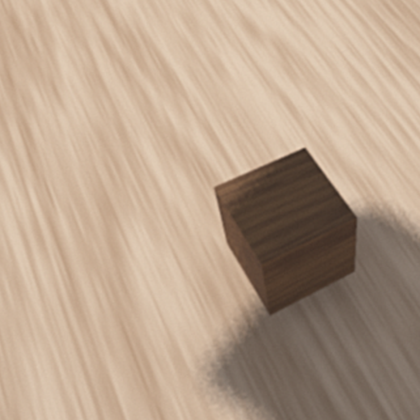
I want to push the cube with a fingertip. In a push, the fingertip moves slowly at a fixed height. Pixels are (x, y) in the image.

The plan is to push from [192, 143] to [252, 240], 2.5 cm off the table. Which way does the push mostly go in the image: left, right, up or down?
down

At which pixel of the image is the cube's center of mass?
[287, 231]

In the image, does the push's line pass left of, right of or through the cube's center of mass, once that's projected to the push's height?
Left of it

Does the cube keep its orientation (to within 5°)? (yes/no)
no
